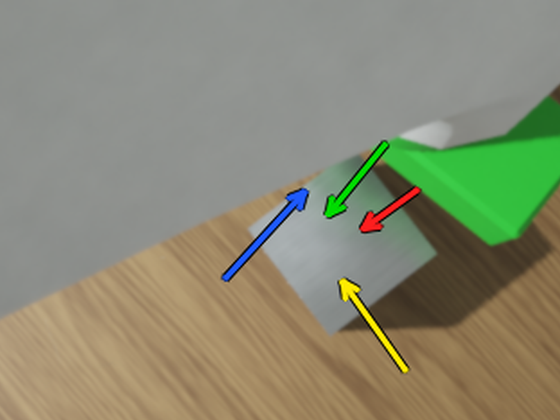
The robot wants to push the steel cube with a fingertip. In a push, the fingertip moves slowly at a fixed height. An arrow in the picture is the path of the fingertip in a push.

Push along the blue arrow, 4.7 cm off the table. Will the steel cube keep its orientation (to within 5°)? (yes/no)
no
